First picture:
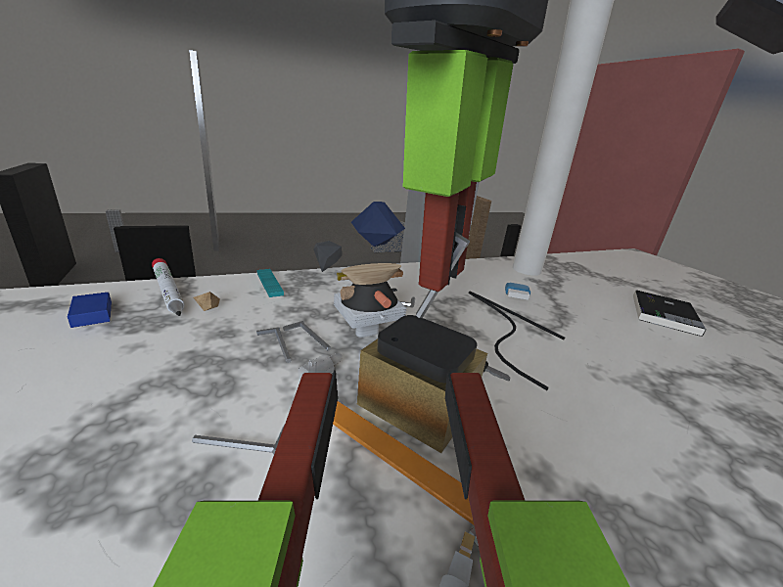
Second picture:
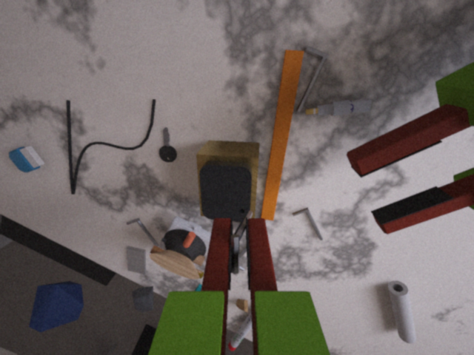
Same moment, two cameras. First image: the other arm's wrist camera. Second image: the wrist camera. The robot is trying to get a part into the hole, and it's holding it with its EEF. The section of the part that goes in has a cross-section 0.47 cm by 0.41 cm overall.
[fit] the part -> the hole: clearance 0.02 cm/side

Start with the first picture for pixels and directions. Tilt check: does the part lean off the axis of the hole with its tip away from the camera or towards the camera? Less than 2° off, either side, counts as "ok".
away
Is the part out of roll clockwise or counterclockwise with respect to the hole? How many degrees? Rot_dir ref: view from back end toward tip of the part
Unclear from this view: somewhere between 18° clockwise and 30° counterclockwise. A closer look or another angle would help.
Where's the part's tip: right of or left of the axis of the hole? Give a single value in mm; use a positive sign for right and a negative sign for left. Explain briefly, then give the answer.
Tip at x=418, y=316, hole at x=394, y=339
Gap along the axis ≈ 27.8 mm
Pushed straight in, it lands at x=413, y=356
Its miss has a component of 20.1 px right
Scale that way ≈ 1.6 px/mm
Offset = 20.1 / 1.6 = 12.6 mm
Answer: +12.6
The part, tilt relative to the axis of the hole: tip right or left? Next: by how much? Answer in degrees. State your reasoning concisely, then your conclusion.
Tip at x=418, y=316
50 mm back along its center line: x=463, y=242
If it were straight, that would be at x=431, y=231
The difference has a component of 33.2 px right
At about 1.97 px/mm, that's 33.2 / 1.97 = 16.9 mm
Its back end leans asin(16.9 / 50) = 20° that way, so its tip points left
Answer: 20° left
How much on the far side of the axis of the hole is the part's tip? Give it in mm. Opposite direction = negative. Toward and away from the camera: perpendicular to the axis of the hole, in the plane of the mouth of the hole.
-15.9
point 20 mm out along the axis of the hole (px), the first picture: x=398, y=312
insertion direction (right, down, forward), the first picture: [-0.09, 0.90, 0.42]
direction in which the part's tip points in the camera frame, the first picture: [-0.42, 0.78, 0.46]
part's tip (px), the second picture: x=249, y=213
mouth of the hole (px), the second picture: x=241, y=211
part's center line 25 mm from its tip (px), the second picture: x=243, y=224
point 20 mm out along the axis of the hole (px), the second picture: x=239, y=225
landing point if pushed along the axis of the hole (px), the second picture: x=251, y=194
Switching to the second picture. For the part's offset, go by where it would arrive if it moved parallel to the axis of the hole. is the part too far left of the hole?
no
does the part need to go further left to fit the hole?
yes
